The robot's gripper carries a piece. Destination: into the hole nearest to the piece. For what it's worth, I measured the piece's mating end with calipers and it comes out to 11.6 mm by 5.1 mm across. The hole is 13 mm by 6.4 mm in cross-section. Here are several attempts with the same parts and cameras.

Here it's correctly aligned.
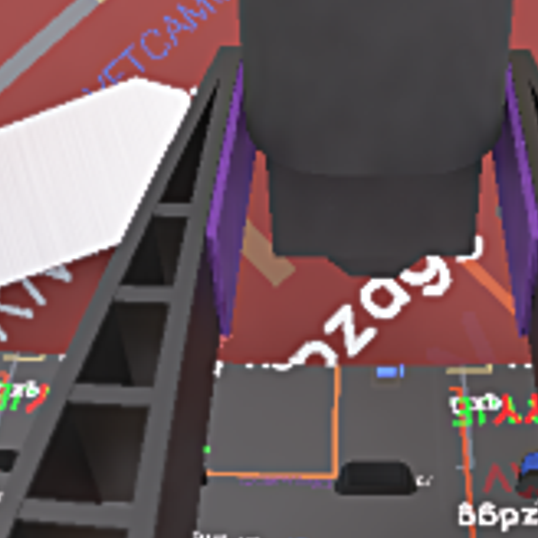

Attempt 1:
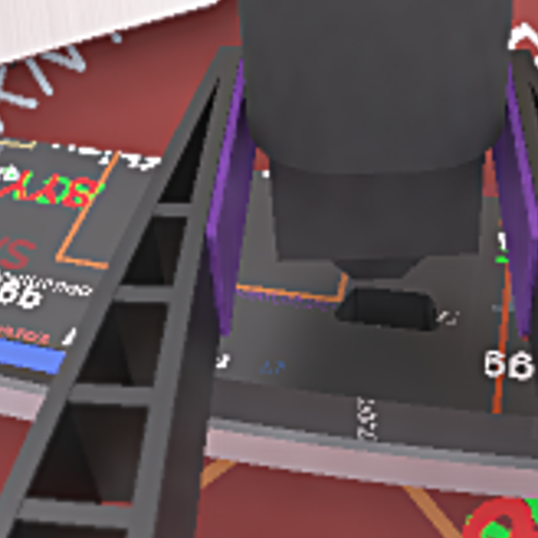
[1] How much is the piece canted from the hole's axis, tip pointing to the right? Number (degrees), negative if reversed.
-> 1
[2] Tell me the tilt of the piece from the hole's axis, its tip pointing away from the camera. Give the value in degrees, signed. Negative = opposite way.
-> -1
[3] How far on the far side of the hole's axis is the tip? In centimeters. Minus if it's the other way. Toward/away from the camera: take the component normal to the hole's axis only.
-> 0.35

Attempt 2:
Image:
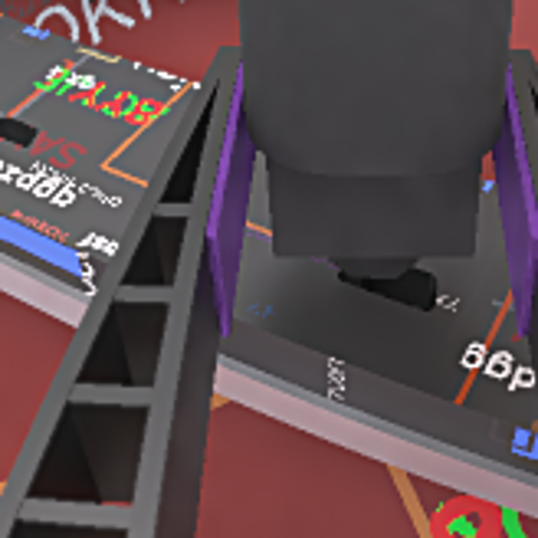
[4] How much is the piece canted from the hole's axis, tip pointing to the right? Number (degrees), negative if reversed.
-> 3
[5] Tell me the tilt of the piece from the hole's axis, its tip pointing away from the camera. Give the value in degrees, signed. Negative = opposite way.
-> -1
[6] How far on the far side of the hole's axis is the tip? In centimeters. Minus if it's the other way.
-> 0.10

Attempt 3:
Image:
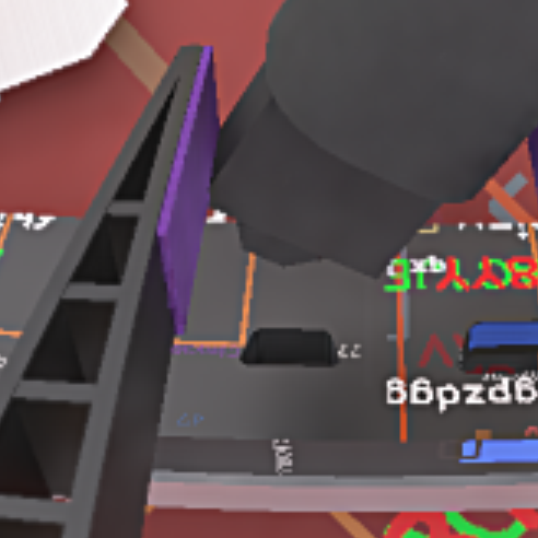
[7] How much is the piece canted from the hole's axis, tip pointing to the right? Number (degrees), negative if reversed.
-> -32
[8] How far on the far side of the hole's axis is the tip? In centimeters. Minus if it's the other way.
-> 0.34

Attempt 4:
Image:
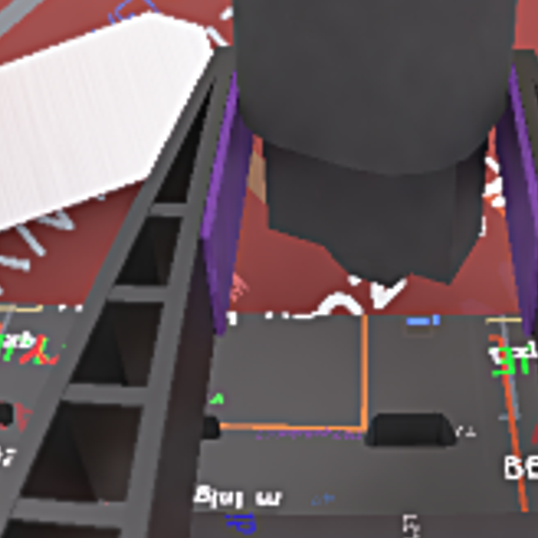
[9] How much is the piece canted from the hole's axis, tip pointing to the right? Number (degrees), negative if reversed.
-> 0
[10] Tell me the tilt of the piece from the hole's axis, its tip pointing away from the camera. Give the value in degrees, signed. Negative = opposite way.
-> 0
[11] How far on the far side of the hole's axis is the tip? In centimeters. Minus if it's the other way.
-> 0.22

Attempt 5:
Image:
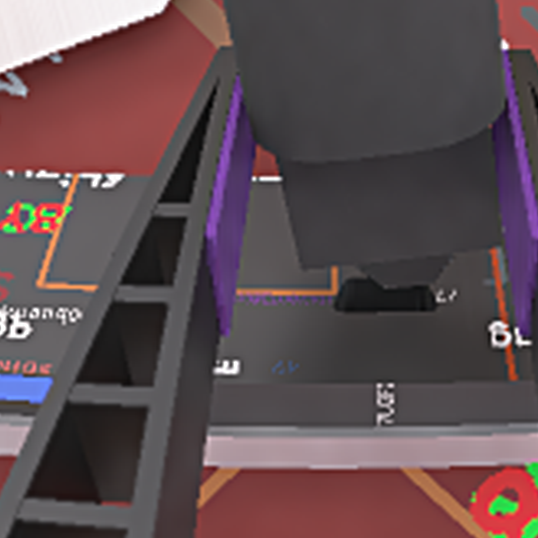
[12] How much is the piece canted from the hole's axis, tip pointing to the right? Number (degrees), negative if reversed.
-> 9
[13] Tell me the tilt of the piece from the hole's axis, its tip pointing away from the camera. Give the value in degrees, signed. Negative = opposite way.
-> -6
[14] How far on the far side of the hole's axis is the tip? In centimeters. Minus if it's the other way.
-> -0.05
